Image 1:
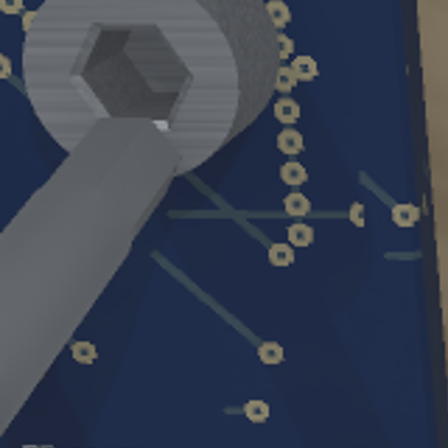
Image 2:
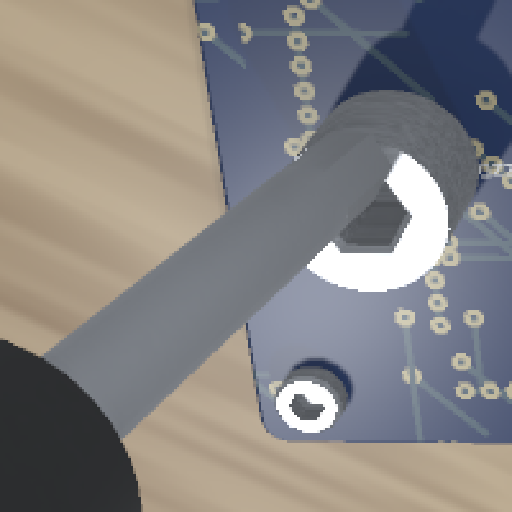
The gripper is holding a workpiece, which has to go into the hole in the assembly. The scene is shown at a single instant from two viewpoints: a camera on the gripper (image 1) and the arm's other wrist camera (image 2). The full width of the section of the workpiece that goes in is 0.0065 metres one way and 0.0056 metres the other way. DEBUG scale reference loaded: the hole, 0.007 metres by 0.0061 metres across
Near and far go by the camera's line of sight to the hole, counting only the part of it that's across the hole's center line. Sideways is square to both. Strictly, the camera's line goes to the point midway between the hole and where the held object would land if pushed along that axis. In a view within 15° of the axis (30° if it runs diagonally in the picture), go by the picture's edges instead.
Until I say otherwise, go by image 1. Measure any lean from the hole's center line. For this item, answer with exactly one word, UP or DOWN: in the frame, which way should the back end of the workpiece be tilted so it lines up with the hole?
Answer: UP
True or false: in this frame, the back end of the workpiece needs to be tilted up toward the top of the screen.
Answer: True
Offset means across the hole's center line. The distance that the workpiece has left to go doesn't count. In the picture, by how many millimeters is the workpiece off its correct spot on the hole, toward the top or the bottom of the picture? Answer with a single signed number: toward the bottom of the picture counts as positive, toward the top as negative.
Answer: +5.0 mm
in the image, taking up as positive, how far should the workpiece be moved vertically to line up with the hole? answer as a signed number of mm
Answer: +5.0 mm
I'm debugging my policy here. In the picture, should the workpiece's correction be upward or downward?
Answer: Upward
